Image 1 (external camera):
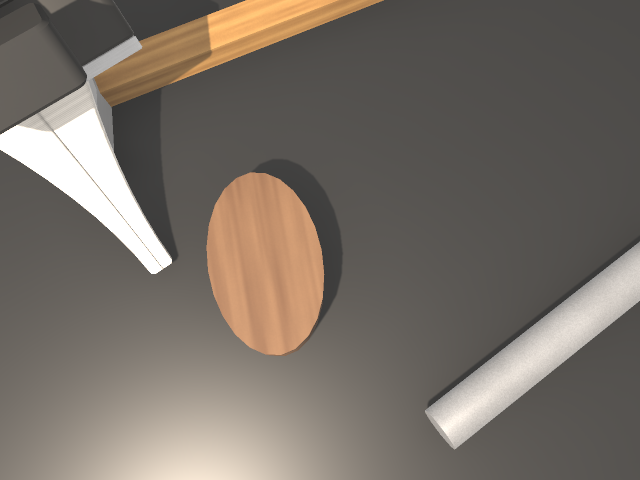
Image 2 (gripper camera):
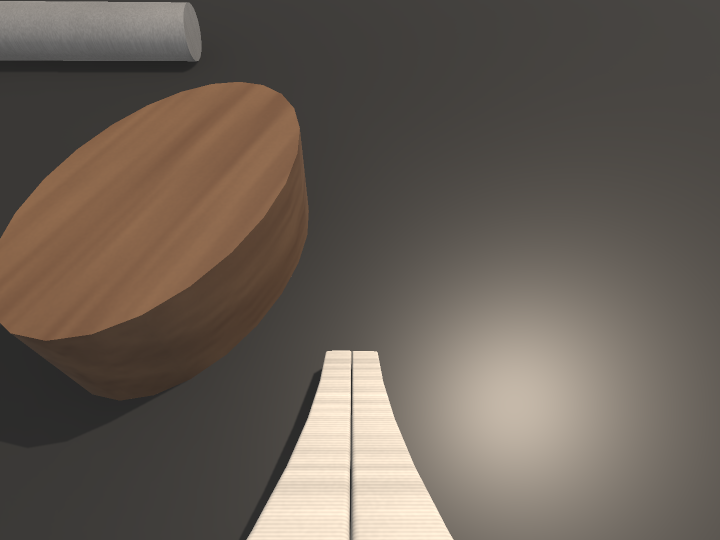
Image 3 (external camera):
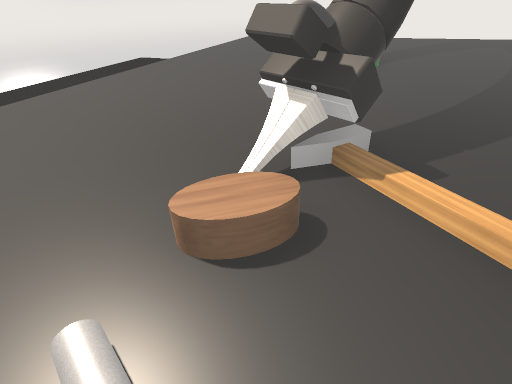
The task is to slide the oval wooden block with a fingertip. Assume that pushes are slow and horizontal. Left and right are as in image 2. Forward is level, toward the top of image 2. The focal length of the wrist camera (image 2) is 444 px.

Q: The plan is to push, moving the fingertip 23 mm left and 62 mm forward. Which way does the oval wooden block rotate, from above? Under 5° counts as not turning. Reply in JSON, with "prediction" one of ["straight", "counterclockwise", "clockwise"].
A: {"prediction": "counterclockwise"}

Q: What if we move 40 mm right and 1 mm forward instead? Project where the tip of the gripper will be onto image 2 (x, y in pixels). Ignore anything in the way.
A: (516, 357)
